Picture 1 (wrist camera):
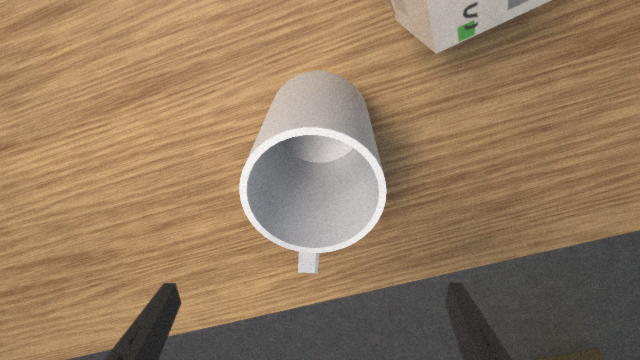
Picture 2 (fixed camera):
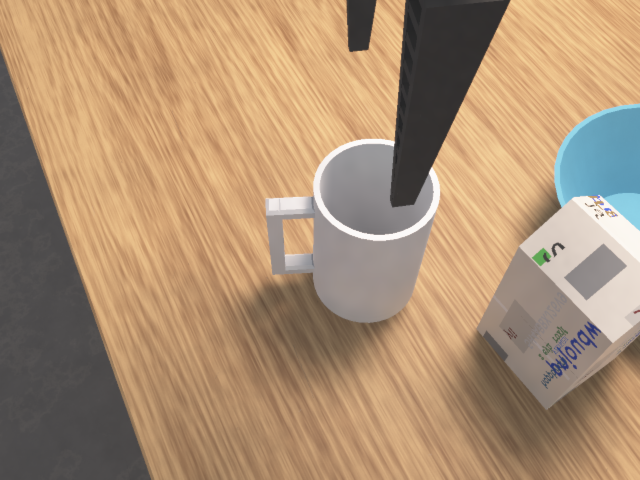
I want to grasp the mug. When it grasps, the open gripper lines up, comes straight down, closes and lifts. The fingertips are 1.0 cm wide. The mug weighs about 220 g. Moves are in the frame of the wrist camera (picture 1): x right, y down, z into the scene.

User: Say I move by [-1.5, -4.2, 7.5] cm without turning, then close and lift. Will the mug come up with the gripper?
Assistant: No

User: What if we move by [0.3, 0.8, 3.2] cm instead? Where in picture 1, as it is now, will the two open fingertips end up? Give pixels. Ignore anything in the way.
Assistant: [211, 289] and [428, 289]
